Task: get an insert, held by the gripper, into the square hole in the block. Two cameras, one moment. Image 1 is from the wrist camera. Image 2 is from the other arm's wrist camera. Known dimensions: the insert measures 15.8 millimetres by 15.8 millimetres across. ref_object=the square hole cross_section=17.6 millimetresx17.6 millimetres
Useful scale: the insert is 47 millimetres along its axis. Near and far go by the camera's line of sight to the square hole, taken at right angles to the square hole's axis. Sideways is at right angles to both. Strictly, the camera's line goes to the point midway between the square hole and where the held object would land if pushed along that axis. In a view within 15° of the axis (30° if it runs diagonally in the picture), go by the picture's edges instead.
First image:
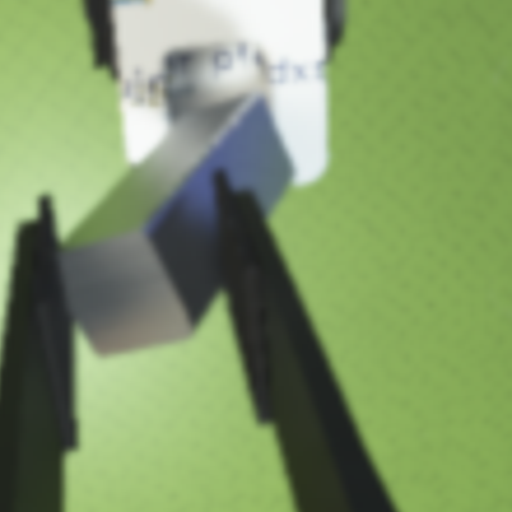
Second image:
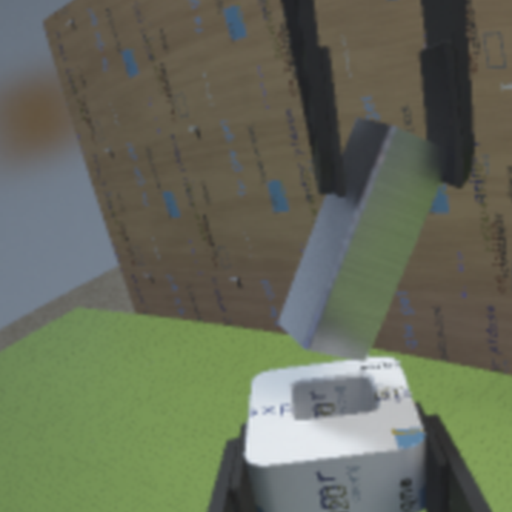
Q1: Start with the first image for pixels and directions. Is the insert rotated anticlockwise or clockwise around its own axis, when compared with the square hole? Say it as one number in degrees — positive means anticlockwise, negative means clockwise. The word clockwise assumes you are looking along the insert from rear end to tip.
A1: 21
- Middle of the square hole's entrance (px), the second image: (332, 395)
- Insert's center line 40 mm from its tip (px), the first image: (140, 269)
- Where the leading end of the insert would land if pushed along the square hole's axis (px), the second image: (327, 384)
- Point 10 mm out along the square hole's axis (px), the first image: (229, 114)
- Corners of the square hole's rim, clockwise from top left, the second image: (291, 382), (369, 372), (378, 409), (292, 420)
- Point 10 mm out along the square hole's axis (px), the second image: (327, 352)
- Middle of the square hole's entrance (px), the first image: (220, 97)
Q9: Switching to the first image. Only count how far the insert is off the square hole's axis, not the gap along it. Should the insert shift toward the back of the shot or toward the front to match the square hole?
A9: Toward the front
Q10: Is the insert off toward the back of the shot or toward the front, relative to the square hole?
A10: Toward the back
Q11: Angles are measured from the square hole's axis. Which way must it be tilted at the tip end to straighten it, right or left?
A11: left
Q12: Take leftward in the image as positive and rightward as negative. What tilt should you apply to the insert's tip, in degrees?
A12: 27°
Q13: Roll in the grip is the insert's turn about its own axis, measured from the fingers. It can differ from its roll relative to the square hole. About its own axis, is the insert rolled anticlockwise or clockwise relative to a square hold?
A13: Anticlockwise
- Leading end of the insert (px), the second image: (321, 341)
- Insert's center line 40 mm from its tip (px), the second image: (391, 165)
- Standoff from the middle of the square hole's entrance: 10.5 mm
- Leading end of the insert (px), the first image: (237, 146)
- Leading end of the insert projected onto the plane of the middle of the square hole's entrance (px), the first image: (228, 127)
